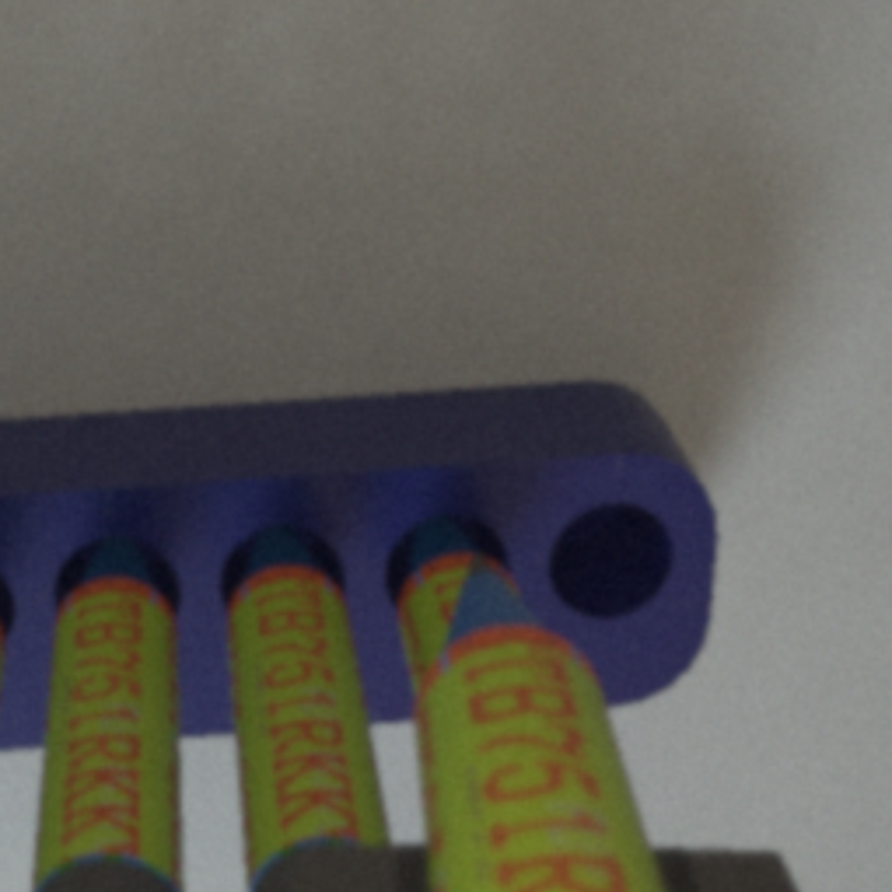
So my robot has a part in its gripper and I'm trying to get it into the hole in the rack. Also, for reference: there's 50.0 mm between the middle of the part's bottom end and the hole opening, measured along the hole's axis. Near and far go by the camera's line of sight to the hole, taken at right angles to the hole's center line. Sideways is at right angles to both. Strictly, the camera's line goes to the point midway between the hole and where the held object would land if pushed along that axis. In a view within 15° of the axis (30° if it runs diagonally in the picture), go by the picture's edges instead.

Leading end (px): (477, 562)
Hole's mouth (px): (610, 561)
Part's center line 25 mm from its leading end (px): (500, 674)
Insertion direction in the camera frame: [-0.07, -0.58, 0.81]
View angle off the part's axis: 20 deg
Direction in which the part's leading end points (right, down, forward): [0.01, -0.50, 0.87]
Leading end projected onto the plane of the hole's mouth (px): (412, 366)
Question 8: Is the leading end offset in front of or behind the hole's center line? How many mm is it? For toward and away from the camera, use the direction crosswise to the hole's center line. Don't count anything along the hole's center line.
31.6 mm in front
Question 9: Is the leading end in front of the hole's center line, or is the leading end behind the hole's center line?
In front
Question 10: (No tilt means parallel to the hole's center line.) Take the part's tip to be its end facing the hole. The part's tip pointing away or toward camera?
away
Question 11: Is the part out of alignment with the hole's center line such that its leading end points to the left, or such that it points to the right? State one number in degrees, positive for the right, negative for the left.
2
